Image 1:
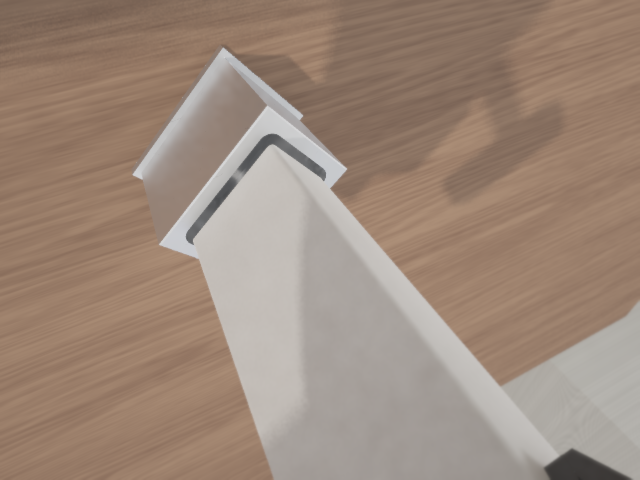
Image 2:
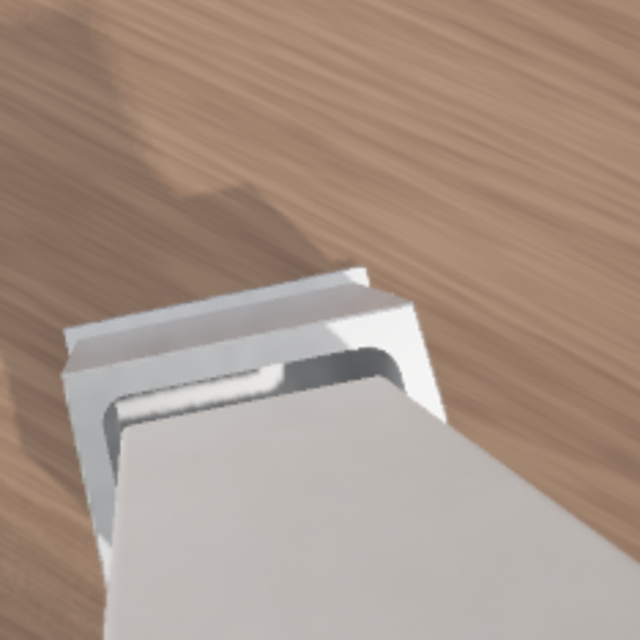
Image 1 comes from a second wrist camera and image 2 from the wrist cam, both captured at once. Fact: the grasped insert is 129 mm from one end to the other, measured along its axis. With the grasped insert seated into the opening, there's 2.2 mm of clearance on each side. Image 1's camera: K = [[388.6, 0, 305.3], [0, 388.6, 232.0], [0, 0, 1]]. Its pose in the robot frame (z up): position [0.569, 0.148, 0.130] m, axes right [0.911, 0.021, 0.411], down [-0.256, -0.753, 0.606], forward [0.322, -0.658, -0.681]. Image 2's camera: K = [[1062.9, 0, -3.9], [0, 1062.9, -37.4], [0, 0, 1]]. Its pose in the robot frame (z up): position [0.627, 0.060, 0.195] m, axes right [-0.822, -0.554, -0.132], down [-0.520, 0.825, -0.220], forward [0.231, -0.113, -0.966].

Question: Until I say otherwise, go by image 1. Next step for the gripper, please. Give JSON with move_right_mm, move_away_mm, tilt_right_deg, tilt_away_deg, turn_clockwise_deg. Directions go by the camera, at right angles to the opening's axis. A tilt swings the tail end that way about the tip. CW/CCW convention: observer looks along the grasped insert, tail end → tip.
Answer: {"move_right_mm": 0.5, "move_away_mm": 0.9, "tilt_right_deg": 0, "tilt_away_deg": 0, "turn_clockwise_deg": 0}
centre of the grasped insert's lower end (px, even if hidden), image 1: (257, 207)
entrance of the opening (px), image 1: (258, 205)
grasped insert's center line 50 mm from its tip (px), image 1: (340, 351)
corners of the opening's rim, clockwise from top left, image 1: (269, 128), (330, 173), (249, 266), (180, 240)
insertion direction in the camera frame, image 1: [-0.41, -0.61, 0.68]
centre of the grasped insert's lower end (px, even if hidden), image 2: (273, 487)
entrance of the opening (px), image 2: (269, 476)
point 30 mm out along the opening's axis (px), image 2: (303, 548)
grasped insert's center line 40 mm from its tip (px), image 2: (325, 602)
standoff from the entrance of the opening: 1.7 mm
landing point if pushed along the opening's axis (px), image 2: (271, 484)
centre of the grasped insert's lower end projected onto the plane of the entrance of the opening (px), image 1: (255, 204)
